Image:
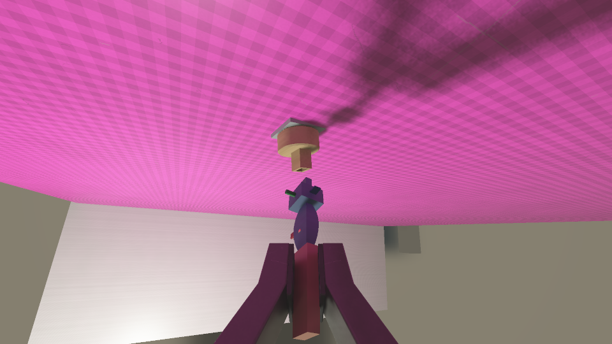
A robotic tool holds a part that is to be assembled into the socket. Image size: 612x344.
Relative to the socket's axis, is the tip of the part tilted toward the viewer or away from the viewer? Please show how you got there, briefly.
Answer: If it were straight, the part would be seen about 80° from end-on
It's seen about 45° from end-on
Its tail end leans 80 - 45 = 35° toward the viewer, so its tip points away from the viewer
Final answer: away
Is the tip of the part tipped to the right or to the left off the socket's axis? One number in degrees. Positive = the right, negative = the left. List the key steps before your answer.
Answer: Tip at [305, 181]
50 mm back along its center line: [305, 263]
If it were straight, that would be at [310, 271]
The difference has a component of 4.1 px to the left
At about 2.03 px/mm, that's 4.1 / 2.03 = 2.0 mm
Its tail end leans asin(2.0 / 50) = 2° that way, so its tip points to the right
Final answer: +2
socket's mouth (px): [301, 169]
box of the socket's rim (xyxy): [295, 168, 308, 171]
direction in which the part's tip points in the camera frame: [0.00, -0.68, 0.73]
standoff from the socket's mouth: 7.8 mm
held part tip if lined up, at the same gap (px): [302, 182]
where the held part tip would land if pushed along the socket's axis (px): [305, 168]
